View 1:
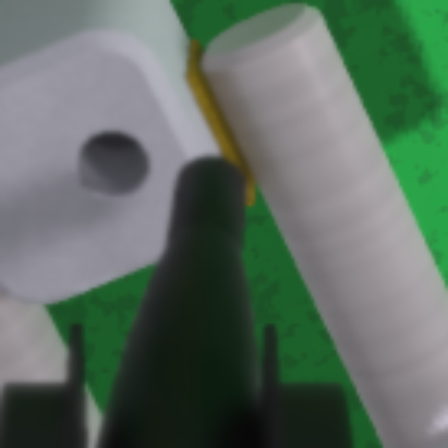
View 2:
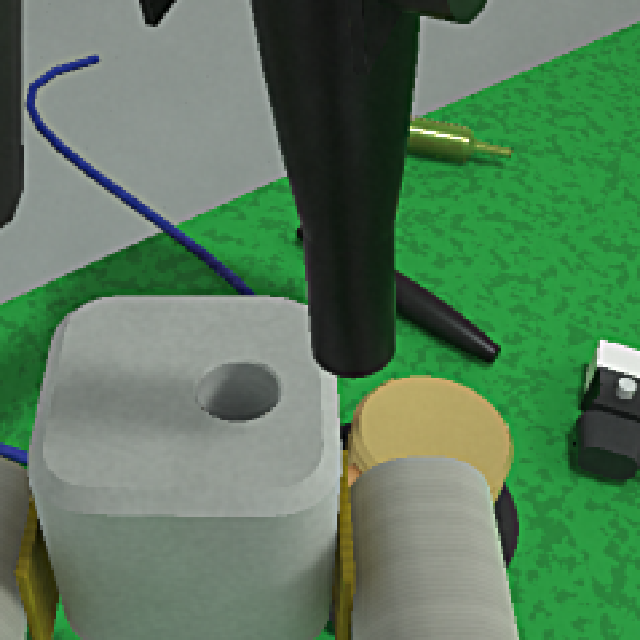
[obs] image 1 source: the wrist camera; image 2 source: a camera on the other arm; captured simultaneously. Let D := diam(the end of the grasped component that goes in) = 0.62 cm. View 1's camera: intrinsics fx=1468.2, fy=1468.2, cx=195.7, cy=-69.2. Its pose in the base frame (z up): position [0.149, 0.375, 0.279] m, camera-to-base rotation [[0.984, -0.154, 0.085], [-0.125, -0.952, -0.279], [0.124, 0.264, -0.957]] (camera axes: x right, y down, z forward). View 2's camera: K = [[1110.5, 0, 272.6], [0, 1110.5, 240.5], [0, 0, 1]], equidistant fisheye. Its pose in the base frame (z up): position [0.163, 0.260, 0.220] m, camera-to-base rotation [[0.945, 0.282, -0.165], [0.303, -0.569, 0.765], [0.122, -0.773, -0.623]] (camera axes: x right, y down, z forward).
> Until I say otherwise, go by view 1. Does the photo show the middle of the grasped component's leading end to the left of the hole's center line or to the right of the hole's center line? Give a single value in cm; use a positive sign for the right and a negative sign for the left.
0.9
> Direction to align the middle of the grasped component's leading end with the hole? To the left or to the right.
Left
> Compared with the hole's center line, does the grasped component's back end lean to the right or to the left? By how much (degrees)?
Left, 4.5 degrees
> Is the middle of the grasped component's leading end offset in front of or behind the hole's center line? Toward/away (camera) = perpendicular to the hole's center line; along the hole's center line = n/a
In front
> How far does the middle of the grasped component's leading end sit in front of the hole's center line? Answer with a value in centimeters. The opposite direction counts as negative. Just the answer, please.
0.2
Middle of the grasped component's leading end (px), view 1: [211, 185]
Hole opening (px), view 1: [112, 165]
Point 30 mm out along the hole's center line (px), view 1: [94, 360]
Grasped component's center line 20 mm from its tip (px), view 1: [195, 320]
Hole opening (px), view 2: [238, 389]
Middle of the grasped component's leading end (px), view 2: [353, 349]
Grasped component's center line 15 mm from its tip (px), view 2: [346, 180]
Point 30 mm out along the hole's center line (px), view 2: [229, 50]
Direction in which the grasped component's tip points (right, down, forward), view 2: [0.08, 0.79, 0.61]
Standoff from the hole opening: 0.7 cm
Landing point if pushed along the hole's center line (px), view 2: [349, 411]
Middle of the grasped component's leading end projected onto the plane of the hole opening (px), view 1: [209, 150]
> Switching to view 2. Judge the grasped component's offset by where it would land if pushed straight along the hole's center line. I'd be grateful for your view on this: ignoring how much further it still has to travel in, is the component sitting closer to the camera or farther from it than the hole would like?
closer
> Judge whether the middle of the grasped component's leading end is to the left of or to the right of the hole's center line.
Right
